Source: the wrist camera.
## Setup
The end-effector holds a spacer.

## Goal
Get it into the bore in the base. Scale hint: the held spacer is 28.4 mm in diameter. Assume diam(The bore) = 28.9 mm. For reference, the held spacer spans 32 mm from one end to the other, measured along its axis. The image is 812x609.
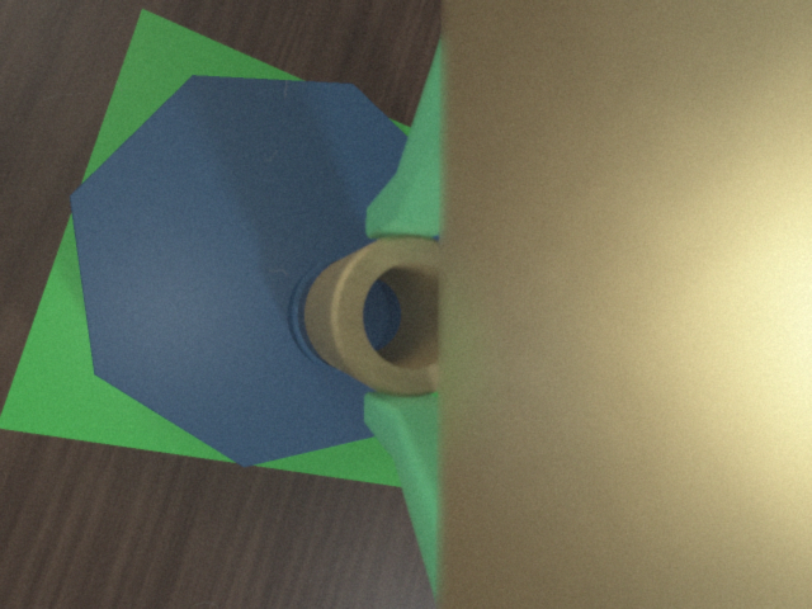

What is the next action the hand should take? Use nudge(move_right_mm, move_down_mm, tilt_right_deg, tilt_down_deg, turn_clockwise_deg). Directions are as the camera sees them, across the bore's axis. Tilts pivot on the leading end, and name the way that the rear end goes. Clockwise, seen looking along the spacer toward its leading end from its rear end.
nudge(-0.2, 0.0, 0, 0, 0)
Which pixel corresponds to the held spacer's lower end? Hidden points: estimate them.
(364, 314)
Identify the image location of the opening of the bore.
(355, 314)
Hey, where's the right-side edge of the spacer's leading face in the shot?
(420, 314)
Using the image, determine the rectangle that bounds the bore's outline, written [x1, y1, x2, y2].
[298, 258, 408, 370]
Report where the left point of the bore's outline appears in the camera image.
(297, 314)
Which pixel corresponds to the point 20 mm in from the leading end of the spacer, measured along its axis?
(392, 315)
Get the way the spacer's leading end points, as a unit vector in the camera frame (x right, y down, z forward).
[-0.35, 0.02, 0.94]
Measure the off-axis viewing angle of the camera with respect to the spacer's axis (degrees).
15
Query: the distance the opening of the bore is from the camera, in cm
11.5 cm
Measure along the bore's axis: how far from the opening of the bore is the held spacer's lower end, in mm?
Unclear from nearly end-on: about 1 to 14 mm. A side view would settle it.
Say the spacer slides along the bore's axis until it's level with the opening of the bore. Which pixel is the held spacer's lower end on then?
(356, 314)
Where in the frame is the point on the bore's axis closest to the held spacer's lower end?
(364, 314)
